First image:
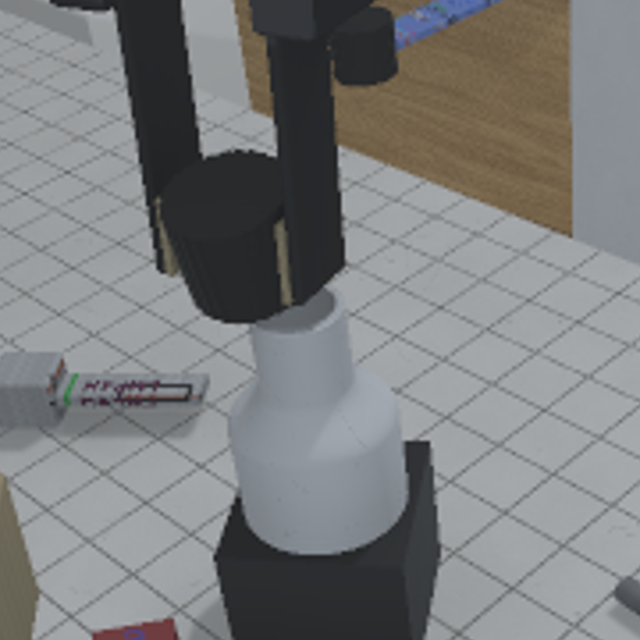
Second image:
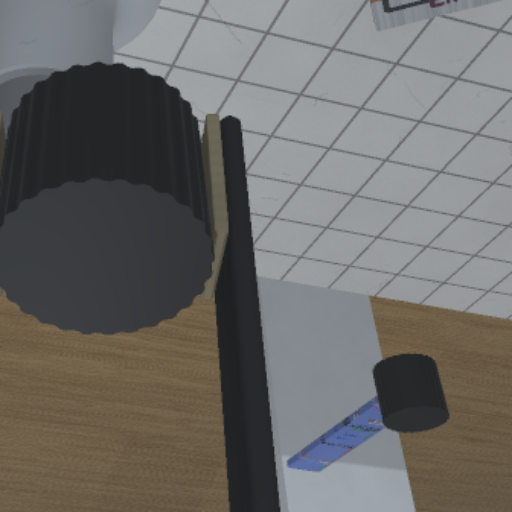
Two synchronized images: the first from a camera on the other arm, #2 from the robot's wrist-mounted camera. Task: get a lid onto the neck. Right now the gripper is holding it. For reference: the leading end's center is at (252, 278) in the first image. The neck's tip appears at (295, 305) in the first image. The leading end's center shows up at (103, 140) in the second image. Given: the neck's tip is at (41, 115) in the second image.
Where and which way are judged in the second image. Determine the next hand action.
Swing the lid's tail end 11 degrees to the far side, pivoting on its leading end. Shift the lid 0.0092 m left and 0.0013 m to the far side. Then push it straight on.
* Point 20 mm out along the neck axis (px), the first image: (282, 225)
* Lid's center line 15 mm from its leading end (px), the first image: (235, 225)
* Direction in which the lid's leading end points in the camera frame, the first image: [0.19, 0.63, 0.75]
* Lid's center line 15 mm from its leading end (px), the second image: (102, 213)
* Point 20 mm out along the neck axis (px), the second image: (34, 227)
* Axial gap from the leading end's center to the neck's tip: 0.0056 m
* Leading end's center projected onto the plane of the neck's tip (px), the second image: (103, 111)
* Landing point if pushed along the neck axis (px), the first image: (256, 299)
